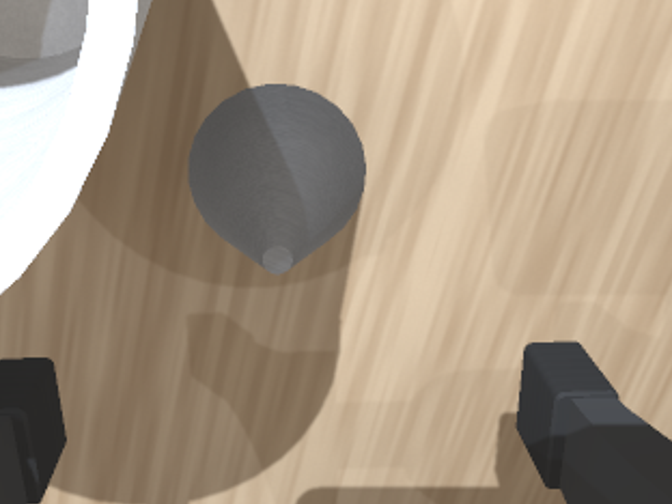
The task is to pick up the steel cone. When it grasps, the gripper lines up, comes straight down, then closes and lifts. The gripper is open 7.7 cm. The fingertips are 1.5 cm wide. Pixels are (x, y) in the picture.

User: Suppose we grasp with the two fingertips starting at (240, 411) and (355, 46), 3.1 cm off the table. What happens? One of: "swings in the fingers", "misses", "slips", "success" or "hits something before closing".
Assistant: success
